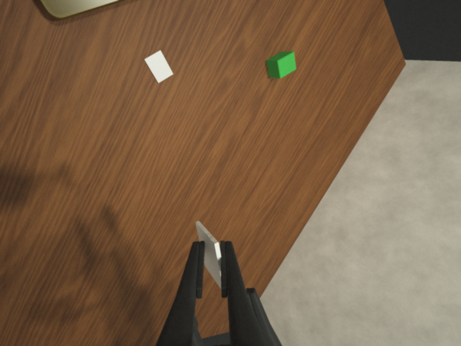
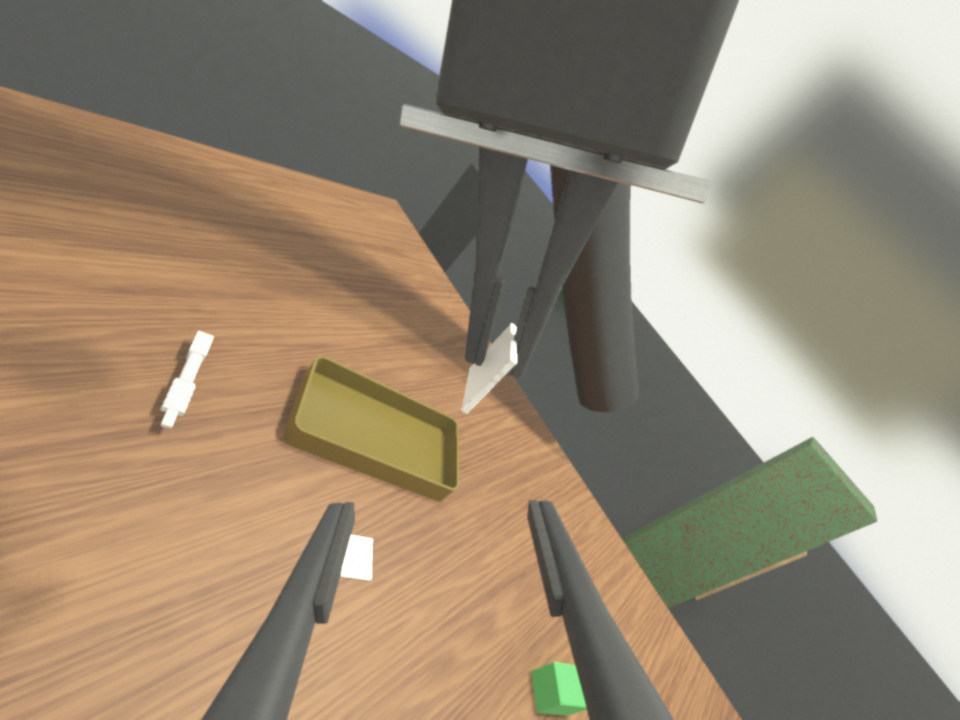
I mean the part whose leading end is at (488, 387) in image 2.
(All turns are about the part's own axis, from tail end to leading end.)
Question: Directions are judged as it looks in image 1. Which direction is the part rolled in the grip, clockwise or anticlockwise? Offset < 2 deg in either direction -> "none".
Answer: Anticlockwise

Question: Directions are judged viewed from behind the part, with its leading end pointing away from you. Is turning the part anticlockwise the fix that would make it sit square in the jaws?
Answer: No

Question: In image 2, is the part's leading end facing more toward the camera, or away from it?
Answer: Toward

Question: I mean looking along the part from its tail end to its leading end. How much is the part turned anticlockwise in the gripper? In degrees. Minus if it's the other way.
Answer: 27
